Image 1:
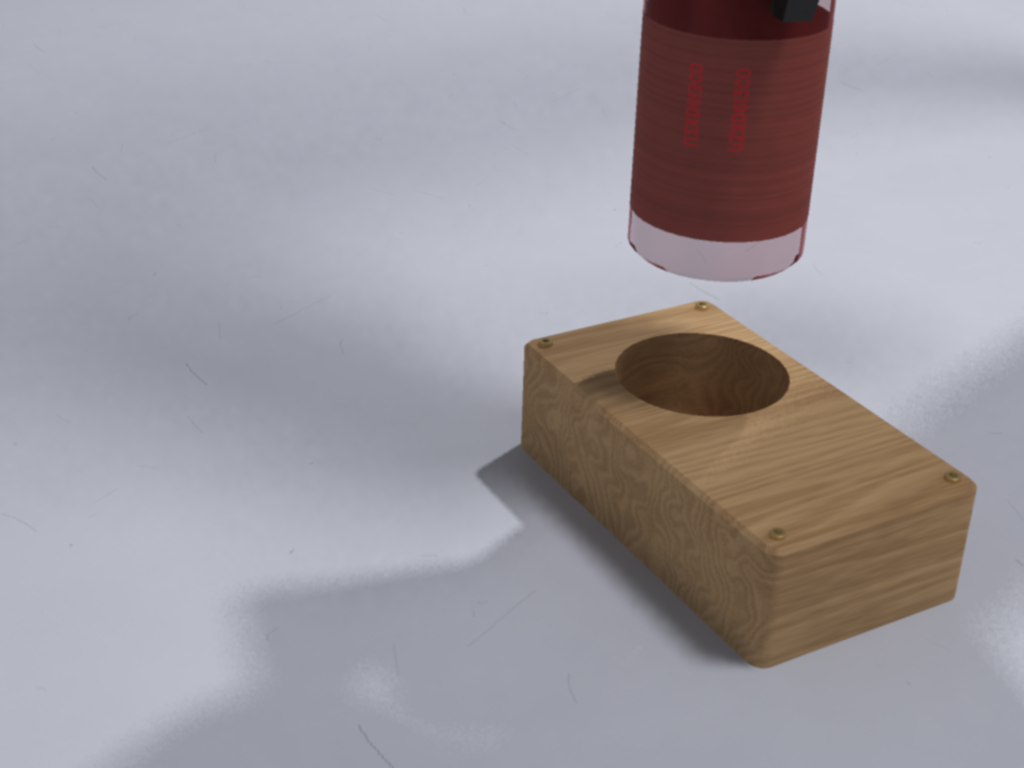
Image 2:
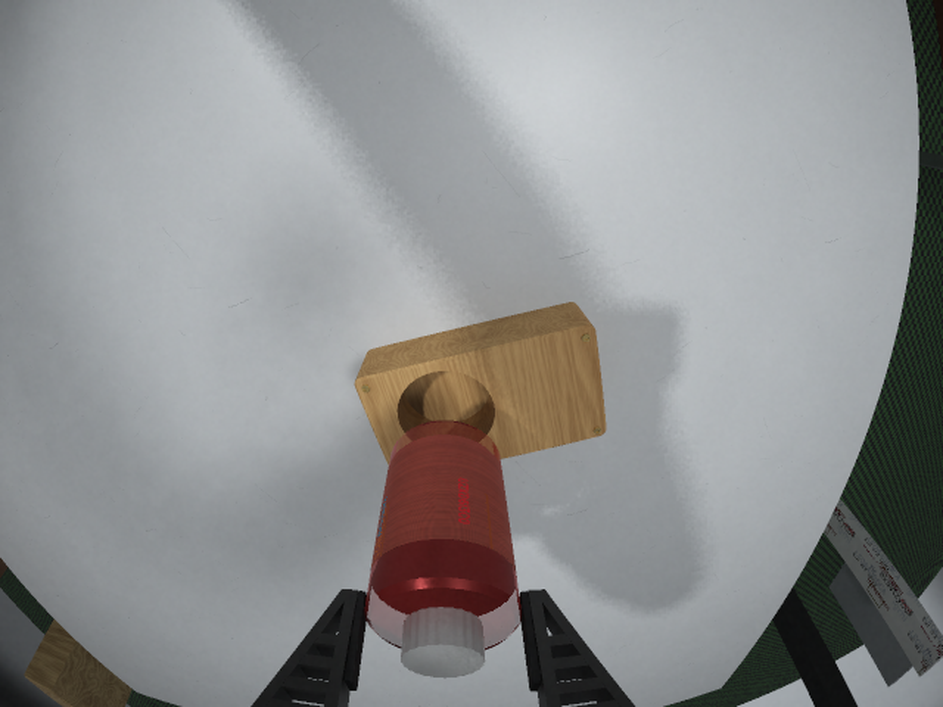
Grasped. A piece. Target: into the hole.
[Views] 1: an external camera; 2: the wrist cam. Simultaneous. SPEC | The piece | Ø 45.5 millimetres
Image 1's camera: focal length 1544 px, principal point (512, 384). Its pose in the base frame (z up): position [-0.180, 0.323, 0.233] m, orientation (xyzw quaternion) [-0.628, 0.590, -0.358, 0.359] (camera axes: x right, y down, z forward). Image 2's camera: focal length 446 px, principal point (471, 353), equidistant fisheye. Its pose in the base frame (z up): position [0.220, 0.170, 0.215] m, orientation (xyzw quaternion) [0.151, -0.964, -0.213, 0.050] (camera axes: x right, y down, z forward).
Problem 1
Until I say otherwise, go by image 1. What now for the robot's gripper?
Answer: It's lined up and straight, so guide it straight in.

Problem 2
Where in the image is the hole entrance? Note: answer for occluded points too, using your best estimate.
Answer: (701, 372)

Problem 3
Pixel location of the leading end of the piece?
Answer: (714, 247)

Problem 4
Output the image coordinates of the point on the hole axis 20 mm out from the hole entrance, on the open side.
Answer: (708, 306)

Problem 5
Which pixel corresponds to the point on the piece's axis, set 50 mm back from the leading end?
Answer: (733, 59)

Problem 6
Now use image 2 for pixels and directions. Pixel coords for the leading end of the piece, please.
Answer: (445, 462)

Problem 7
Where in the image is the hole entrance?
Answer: (446, 414)

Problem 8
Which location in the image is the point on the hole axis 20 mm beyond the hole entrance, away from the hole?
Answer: (445, 438)

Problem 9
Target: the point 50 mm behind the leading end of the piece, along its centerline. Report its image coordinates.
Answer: (443, 557)

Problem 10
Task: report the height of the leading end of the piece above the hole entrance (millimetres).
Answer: 37 mm

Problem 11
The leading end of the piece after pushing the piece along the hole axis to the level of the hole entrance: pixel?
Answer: (446, 414)

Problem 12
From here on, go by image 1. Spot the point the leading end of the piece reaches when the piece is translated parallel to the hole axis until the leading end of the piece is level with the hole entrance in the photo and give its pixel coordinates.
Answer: (702, 373)
